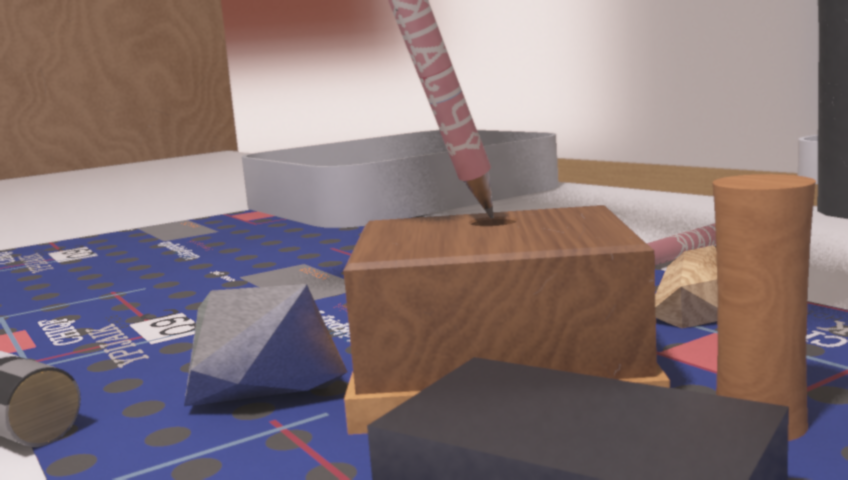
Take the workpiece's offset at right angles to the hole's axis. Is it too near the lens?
No
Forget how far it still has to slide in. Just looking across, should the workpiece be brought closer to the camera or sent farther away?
closer
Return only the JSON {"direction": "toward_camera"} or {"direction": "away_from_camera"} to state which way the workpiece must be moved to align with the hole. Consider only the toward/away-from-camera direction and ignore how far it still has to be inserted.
{"direction": "toward_camera"}
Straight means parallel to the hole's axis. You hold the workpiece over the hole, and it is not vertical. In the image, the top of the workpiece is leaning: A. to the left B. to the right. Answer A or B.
A
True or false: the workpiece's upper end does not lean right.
true
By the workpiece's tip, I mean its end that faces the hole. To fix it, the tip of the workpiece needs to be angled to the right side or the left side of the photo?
It needs to be angled to the left side.
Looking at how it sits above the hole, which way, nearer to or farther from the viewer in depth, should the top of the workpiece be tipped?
Away from the viewer
